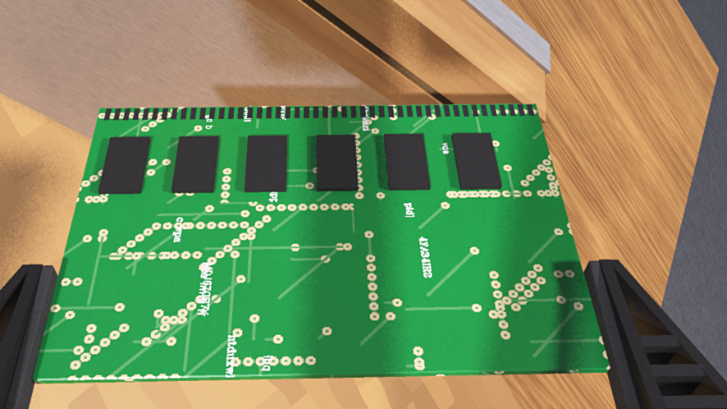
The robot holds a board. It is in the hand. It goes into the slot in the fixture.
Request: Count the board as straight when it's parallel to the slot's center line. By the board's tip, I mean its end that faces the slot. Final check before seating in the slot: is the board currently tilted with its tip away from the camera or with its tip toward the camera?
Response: It is tilted with its tip 9° away from the camera.
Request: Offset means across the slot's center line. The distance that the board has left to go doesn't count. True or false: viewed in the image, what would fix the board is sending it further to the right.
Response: True
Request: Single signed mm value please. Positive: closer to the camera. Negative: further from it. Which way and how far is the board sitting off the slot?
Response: 1
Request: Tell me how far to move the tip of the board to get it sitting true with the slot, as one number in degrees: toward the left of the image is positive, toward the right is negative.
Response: -7°
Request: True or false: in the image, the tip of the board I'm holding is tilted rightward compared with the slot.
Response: False
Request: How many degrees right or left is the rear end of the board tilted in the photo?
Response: 7° right.
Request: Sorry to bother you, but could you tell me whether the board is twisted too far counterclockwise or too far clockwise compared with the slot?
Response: Counterclockwise
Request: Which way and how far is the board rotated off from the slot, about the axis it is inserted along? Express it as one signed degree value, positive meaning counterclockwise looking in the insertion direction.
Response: +41°
